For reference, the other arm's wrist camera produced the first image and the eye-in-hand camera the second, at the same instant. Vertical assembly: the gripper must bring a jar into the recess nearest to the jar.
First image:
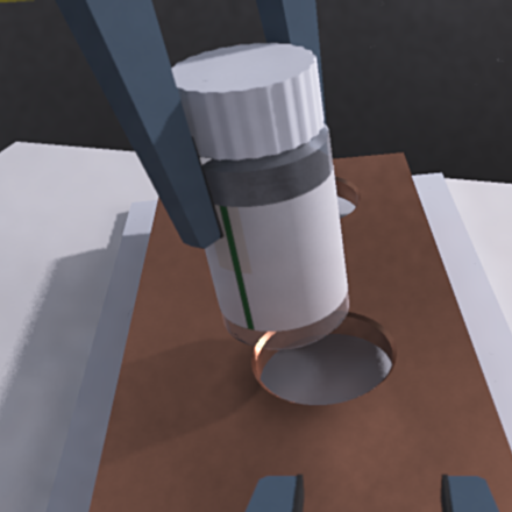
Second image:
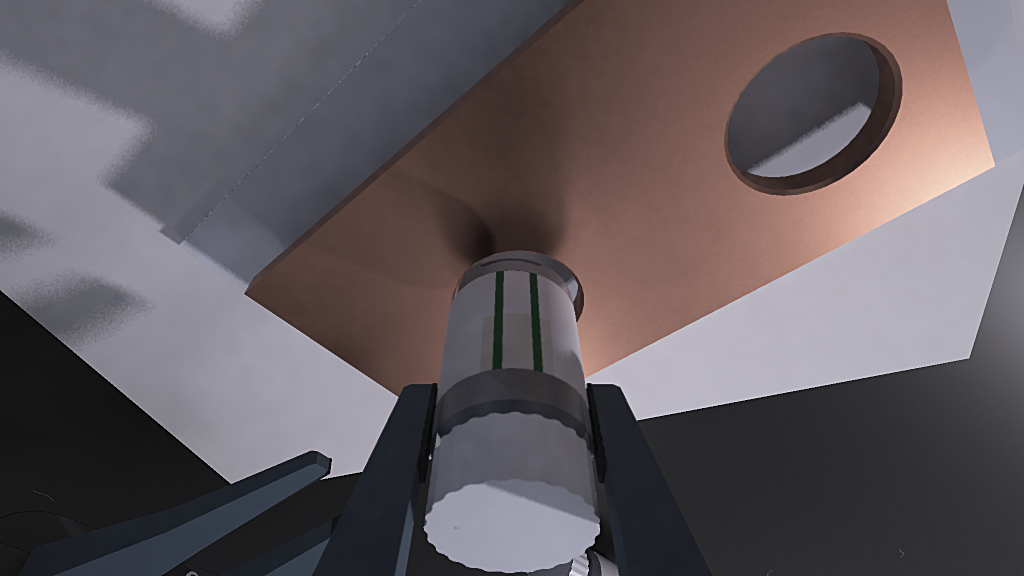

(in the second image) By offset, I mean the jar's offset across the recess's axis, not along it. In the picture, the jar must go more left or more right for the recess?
More right
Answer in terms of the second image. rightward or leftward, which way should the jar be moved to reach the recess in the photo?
rightward
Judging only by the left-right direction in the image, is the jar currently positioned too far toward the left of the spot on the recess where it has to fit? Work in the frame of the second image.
Yes
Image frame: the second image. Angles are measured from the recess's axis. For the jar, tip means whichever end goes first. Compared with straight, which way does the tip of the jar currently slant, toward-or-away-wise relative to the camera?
Away from the camera
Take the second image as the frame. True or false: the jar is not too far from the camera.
True
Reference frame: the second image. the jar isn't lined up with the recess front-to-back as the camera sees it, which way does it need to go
back, away from the camera
